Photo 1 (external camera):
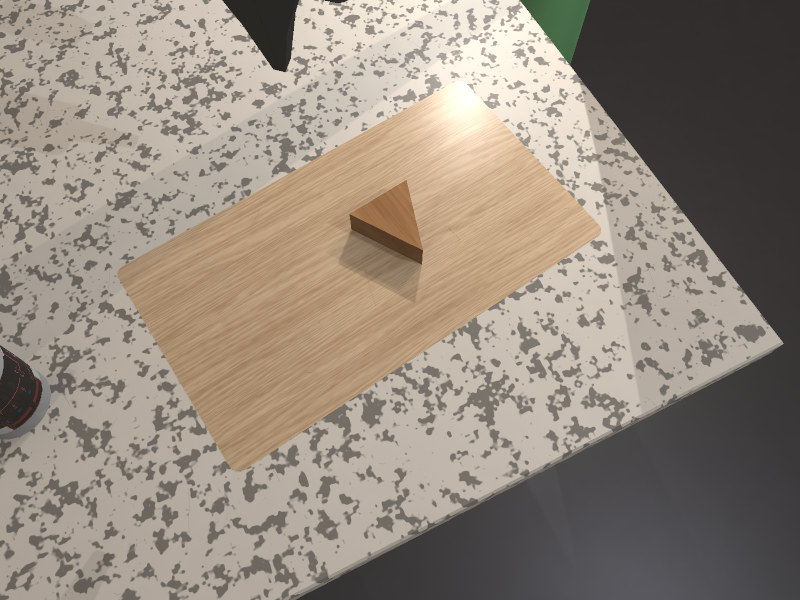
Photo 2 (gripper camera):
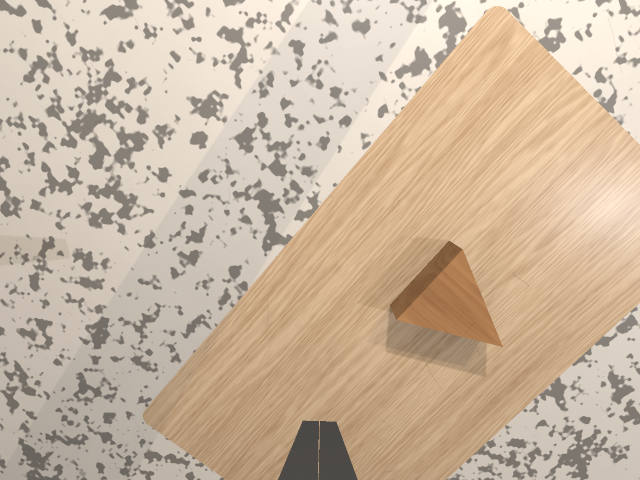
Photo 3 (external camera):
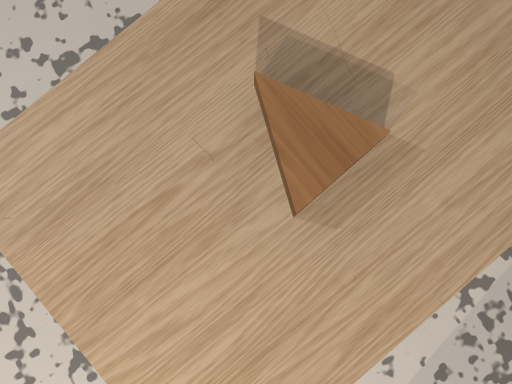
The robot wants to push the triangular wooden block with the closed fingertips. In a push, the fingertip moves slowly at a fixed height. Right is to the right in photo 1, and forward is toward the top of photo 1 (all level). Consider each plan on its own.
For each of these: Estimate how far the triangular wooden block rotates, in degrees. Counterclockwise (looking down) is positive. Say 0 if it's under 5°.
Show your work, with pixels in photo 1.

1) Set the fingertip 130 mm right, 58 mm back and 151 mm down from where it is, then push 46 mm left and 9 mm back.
Center of mass: (392, 221)
Path: (453, 242) to (400, 251)
Looking along the push, its line passes 30 mm left of the center of mass.
Pushing on the left turns it clockwise.
Answer: -33

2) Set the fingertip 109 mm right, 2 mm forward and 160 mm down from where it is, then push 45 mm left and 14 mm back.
Center of mass: (392, 221)
Path: (428, 189) to (379, 202)
Looking along the push, its line passes 28 mm right of the center of mass.
Pushing on the right turns it counterclockwise.
Answer: 47

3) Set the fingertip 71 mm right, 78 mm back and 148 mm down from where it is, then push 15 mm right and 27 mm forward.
Center of mass: (392, 221)
Path: (385, 261) to (403, 233)
Looking along the push, its line passes 15 mm right of the center of mass.
Pushing on the right turns it counterclockwise.
Answer: 23

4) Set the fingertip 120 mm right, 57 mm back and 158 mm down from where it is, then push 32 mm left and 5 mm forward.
Center of mass: (392, 221)
Path: (441, 245) to (404, 240)
Looking along the push, its line passes 13 mm left of the center of mass.
Pushing on the left turns it clockwise.
Answer: -30

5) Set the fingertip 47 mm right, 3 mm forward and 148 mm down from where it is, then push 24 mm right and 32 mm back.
Center of mass: (392, 221)
Path: (359, 181) to (386, 211)
Looking along the push, its line passes 1 mm left of the center of mass.
That leaves almost no lever to turn it.
Answer: 0
